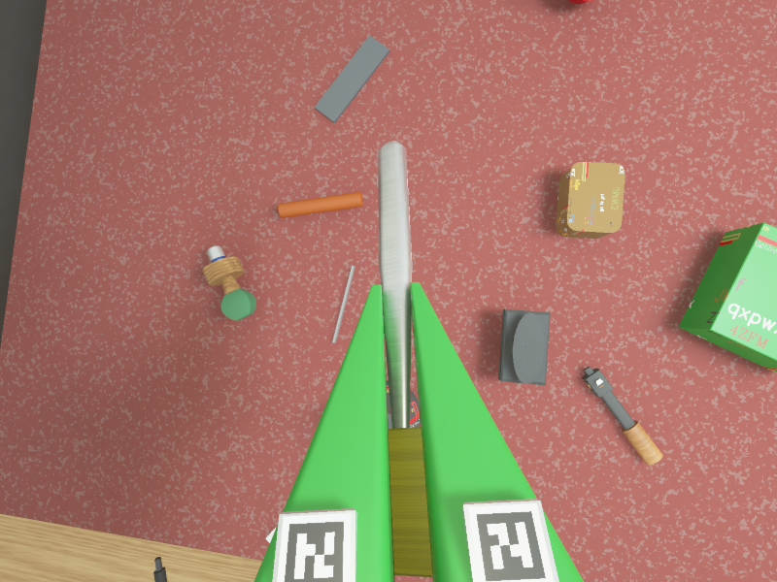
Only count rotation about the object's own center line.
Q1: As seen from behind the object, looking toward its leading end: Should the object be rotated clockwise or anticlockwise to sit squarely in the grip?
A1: Clockwise
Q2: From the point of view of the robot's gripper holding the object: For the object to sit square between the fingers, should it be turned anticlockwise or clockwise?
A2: Clockwise
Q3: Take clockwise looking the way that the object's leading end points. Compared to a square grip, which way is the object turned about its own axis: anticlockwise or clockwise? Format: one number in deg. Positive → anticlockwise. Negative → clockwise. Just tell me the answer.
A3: 19.9
